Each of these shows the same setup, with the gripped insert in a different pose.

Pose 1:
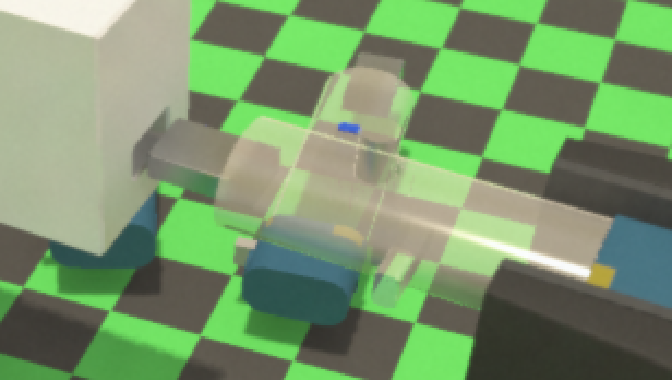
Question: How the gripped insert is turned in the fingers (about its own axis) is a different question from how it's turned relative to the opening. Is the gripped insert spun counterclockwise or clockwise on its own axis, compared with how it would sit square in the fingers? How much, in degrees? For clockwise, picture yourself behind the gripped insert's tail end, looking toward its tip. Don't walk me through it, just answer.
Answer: 0°

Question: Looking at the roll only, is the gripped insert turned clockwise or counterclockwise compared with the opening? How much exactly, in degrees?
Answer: 0°

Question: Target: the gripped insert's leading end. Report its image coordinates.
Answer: (162, 147)

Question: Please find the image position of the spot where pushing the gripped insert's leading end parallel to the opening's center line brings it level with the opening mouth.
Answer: (151, 143)

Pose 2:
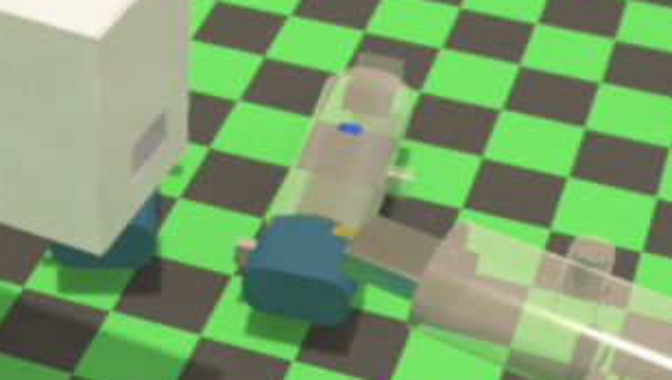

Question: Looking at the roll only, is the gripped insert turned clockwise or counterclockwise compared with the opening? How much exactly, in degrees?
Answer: 2° clockwise

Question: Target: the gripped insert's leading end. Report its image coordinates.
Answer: (356, 243)

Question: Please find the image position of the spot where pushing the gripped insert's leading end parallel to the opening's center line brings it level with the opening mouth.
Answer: (150, 178)

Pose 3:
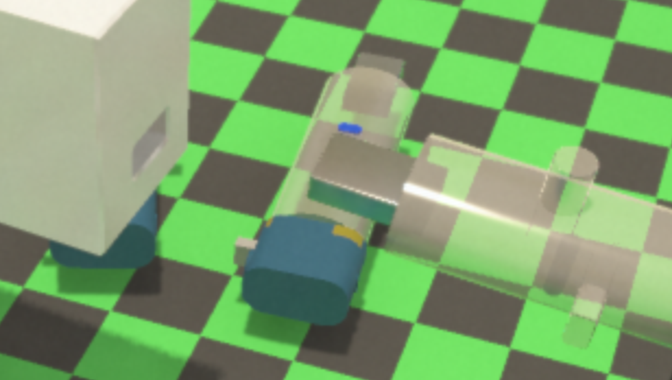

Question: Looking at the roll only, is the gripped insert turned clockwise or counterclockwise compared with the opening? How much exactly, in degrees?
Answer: 3° counterclockwise

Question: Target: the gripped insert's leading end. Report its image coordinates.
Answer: (320, 164)

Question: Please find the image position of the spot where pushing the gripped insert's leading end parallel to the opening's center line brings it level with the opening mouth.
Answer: (148, 113)

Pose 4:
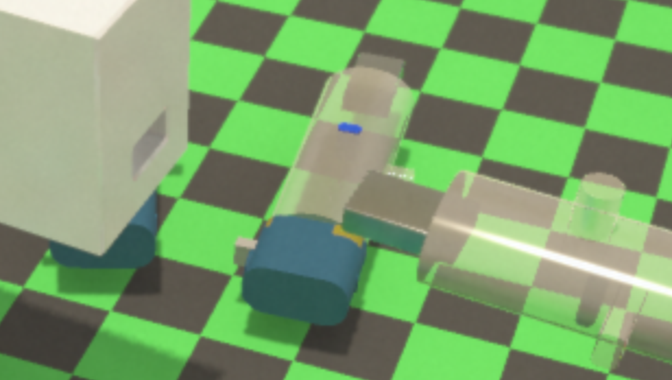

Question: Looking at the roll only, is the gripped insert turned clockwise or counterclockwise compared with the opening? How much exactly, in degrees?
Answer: 2° clockwise

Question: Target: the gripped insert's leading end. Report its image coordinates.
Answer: (355, 199)

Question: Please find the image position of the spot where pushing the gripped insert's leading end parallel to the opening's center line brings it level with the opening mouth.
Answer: (157, 139)

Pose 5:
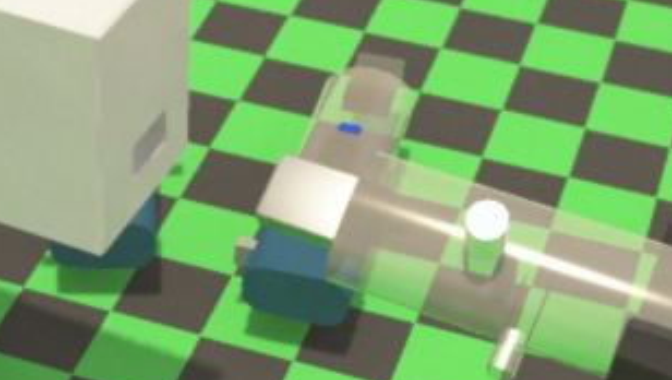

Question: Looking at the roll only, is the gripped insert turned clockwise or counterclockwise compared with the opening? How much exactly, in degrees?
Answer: 28° counterclockwise

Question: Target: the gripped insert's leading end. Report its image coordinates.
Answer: (270, 188)

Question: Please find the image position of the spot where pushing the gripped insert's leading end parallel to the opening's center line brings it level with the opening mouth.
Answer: (152, 152)

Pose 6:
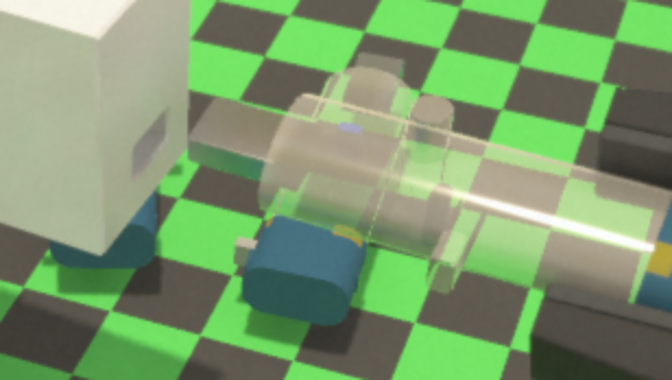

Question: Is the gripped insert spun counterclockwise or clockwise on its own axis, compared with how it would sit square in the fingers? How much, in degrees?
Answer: 25° clockwise

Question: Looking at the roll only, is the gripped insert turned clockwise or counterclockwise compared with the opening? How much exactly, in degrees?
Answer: 4° counterclockwise

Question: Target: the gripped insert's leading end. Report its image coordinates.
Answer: (201, 128)

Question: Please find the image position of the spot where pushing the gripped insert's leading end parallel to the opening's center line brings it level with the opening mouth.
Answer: (150, 112)

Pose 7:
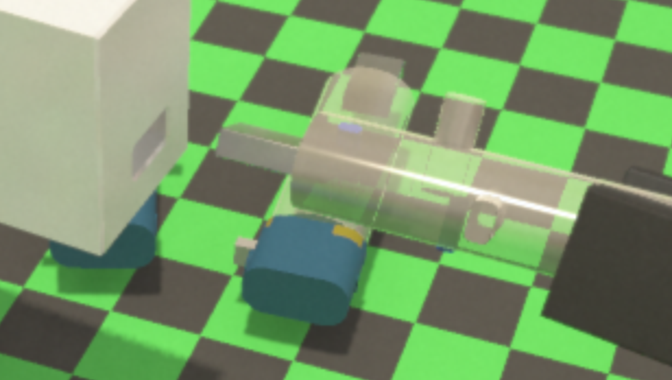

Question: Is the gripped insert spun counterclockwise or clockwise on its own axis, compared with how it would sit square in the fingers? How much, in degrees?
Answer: 0°

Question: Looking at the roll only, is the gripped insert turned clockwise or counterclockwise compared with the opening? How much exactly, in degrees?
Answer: 29° clockwise

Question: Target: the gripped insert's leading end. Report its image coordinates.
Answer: (227, 138)

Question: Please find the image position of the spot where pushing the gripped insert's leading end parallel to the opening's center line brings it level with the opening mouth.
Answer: (170, 121)

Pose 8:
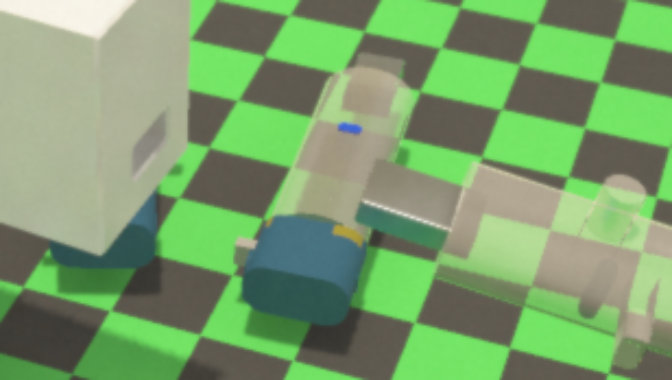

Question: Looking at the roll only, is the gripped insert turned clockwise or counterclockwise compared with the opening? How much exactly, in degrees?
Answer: 0°

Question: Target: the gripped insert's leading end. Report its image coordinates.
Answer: (364, 189)

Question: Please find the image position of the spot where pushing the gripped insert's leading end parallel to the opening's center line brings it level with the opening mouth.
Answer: (158, 126)
